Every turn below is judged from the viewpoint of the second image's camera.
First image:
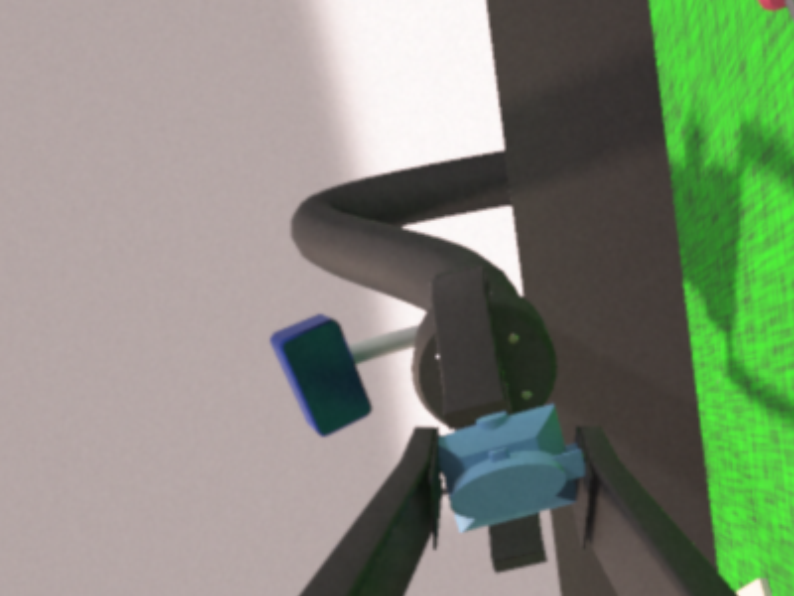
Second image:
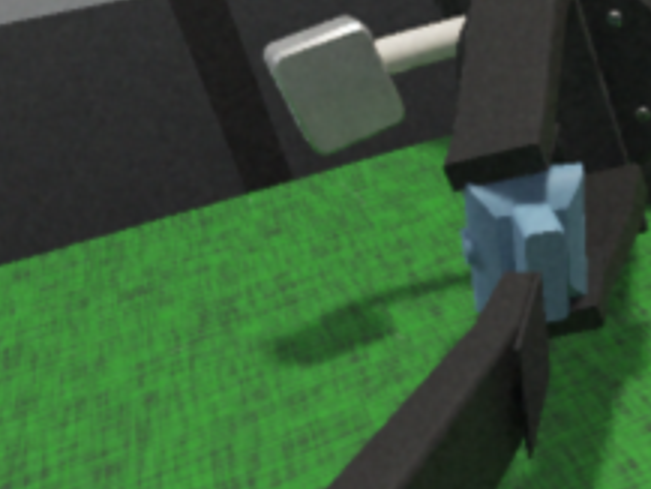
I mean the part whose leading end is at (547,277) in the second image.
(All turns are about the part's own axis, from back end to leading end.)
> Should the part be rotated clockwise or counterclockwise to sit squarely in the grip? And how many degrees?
16° counterclockwise
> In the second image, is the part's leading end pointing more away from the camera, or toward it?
toward
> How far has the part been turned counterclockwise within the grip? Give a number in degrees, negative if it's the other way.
-16
